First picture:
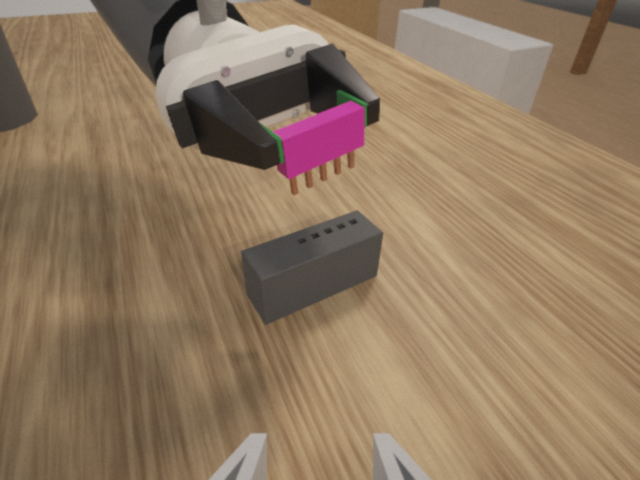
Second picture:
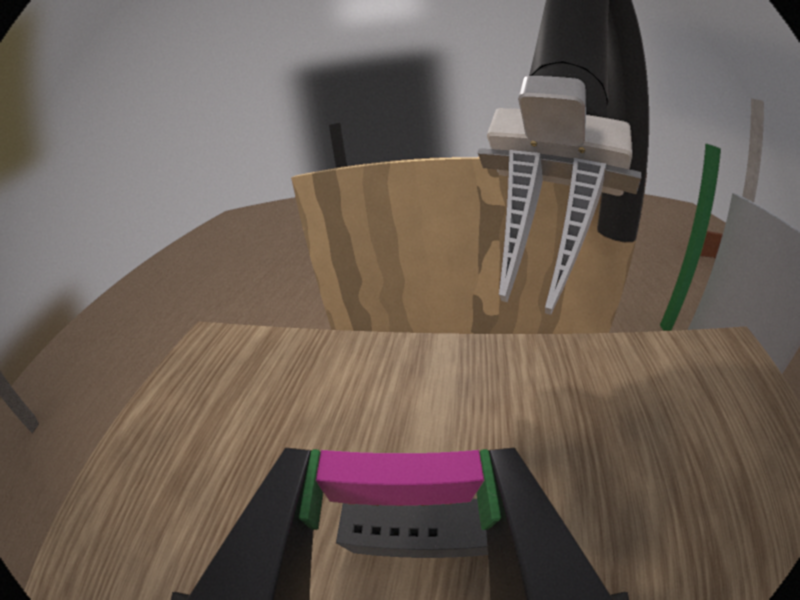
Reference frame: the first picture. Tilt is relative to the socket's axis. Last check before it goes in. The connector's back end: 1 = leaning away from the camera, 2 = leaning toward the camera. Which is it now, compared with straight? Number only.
2
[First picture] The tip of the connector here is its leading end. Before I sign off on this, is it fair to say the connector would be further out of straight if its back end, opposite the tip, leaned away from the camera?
No
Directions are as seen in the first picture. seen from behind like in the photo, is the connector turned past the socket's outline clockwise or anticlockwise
anticlockwise
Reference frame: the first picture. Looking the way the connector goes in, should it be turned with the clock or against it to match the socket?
With it
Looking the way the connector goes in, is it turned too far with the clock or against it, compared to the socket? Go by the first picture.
Against it
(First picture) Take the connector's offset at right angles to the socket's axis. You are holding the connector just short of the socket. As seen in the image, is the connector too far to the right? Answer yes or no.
No
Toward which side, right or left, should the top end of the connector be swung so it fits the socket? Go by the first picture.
right
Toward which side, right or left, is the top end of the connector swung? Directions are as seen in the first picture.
left
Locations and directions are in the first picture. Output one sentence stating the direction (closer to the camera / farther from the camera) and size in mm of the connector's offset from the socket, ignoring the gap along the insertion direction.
The connector is 6.1 mm closer to the camera.
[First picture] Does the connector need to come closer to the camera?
No.
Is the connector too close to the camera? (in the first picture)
Yes.
